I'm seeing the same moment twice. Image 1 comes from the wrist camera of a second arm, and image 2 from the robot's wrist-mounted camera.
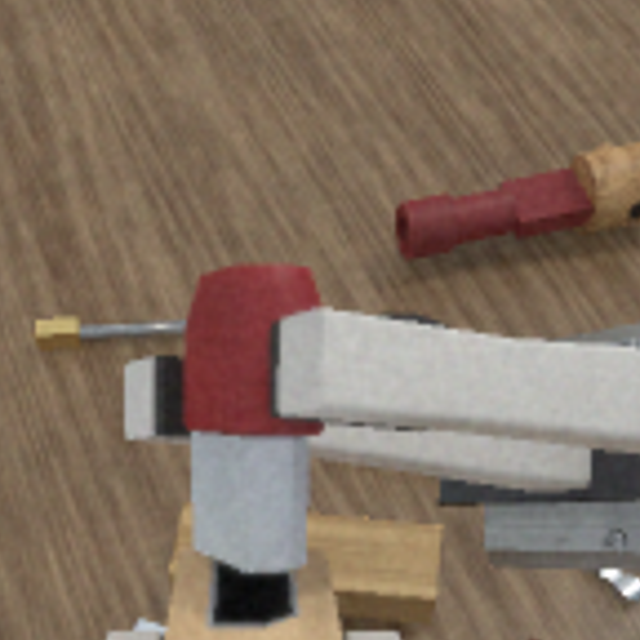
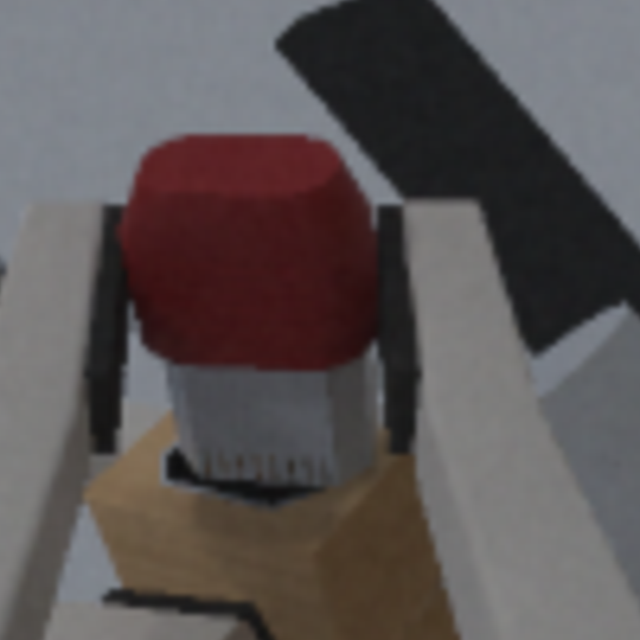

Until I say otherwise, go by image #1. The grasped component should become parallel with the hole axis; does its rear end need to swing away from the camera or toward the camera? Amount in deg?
toward, 11.8°
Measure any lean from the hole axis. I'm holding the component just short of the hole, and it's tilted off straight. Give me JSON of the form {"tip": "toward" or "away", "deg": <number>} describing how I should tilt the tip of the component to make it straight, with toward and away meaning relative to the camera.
{"tip": "away", "deg": 11.8}
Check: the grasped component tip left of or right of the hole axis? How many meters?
left, 0.0003 m
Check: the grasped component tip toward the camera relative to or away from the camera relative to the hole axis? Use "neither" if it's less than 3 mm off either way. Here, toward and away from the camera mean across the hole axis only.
away
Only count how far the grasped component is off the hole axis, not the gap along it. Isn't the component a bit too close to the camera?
No
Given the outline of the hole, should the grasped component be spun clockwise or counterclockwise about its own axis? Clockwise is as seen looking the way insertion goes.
clockwise
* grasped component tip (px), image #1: [251, 559]
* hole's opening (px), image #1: [253, 591]
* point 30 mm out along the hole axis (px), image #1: [253, 347]
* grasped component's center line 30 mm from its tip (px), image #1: [253, 317]
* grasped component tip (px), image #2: [277, 453]
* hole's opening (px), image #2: [244, 464]
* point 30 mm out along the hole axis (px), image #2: [160, 219]
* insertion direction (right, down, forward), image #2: [0.27, 0.84, 0.47]
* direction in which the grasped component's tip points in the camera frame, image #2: [0.11, 0.80, 0.60]
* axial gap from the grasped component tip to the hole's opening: 0.0024 m
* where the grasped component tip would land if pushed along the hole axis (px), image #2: [283, 471]
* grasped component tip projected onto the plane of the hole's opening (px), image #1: [251, 576]
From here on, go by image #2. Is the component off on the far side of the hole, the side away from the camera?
No
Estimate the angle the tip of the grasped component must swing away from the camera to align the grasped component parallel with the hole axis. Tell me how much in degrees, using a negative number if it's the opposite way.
-9.0
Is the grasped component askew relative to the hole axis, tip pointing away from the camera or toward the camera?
away
